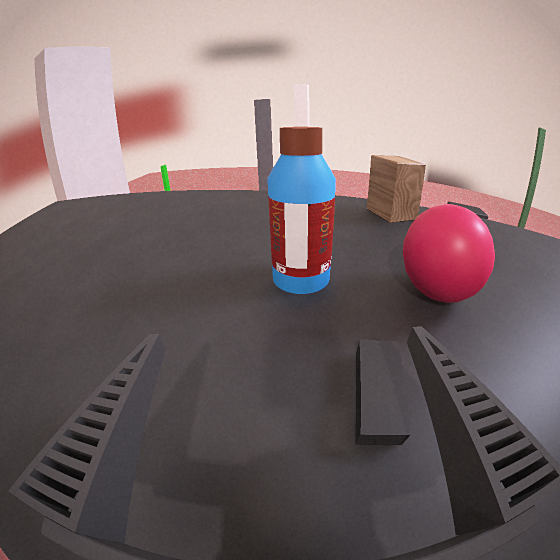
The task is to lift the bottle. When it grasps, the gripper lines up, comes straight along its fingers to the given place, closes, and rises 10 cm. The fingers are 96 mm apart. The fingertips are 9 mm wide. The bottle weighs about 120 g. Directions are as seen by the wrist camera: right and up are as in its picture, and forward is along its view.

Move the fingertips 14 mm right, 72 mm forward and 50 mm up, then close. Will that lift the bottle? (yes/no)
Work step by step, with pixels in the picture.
Open fingertips: (229, 239) and (377, 235)
Their height above the table: 50 mm
Way in: clear.
Between the pads: nothing. They close 5 mm short of it.
Answer: no

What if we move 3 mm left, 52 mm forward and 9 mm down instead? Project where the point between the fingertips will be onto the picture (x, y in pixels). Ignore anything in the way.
(278, 336)

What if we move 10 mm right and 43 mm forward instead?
(303, 323)

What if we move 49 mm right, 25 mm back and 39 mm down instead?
(426, 456)
